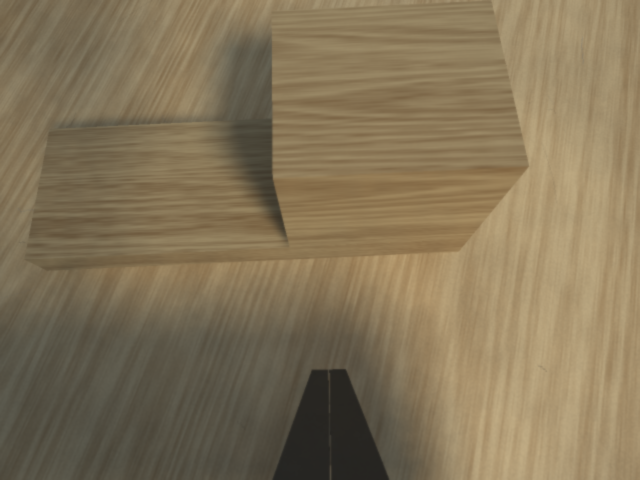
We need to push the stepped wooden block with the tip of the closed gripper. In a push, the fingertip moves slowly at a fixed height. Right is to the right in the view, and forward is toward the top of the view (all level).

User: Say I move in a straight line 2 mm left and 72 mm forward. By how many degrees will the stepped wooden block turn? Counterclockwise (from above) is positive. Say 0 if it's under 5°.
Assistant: 0

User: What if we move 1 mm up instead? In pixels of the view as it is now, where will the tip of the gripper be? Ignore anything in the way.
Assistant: (329, 378)

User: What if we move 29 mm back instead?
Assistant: (328, 478)

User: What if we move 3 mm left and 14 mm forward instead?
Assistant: (319, 333)

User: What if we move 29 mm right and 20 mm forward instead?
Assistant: (414, 315)
